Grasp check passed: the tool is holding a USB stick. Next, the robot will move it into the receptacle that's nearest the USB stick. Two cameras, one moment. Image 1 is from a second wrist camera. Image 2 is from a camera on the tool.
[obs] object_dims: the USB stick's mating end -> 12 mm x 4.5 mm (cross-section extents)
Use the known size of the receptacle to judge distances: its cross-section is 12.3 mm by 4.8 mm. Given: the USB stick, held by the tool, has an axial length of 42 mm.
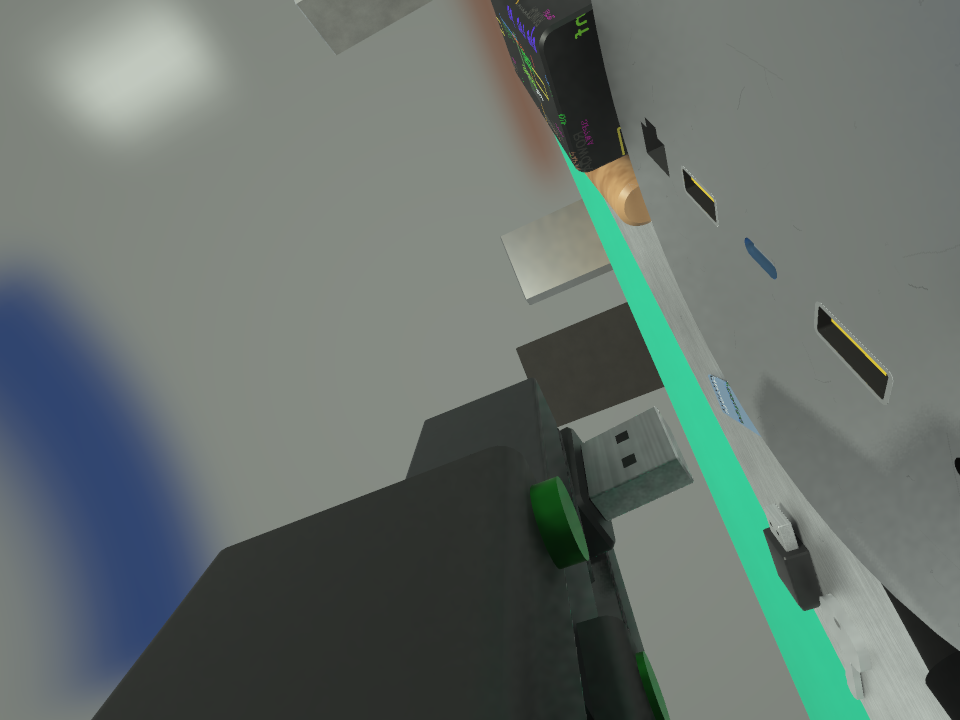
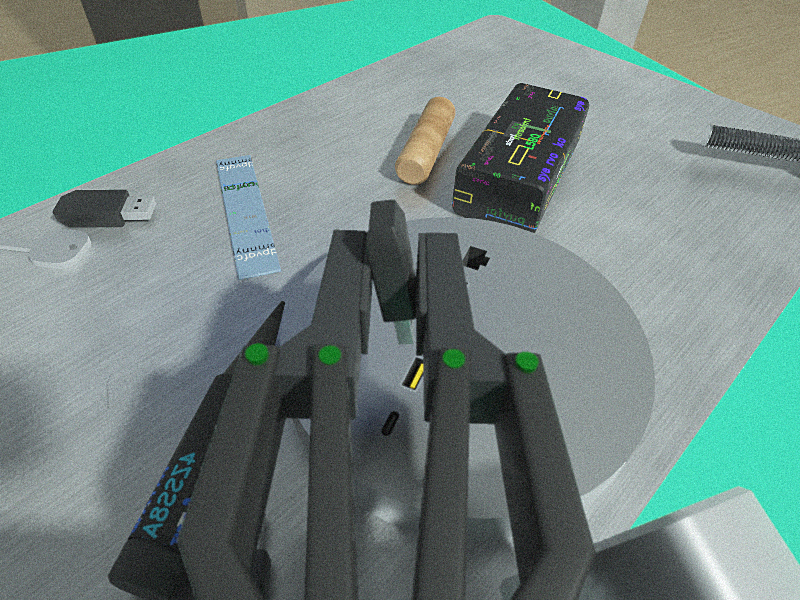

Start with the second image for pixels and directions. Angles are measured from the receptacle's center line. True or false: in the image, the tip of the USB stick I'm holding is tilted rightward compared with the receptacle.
True
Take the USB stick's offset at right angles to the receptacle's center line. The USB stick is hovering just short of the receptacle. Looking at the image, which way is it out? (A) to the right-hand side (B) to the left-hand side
B
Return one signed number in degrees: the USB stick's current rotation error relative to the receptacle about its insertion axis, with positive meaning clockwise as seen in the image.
-23
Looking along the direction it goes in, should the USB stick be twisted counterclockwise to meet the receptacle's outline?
No.
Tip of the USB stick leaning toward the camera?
Yes
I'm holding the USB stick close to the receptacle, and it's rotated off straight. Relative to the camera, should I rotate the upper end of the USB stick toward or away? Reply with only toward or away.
toward
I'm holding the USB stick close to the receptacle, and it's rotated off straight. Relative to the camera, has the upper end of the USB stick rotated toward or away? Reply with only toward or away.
away
